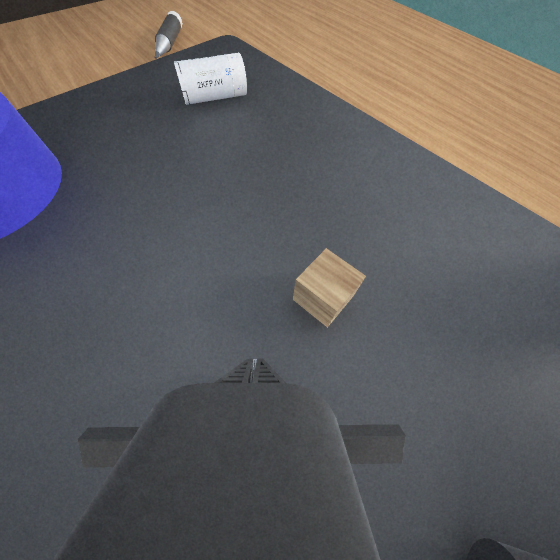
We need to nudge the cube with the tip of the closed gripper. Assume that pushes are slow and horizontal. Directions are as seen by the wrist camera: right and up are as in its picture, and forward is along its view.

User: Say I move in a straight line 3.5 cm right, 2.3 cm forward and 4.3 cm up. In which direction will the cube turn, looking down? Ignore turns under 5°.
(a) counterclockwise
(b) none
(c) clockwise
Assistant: c

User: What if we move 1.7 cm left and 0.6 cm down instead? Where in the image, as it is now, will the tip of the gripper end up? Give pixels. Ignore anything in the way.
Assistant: (222, 380)
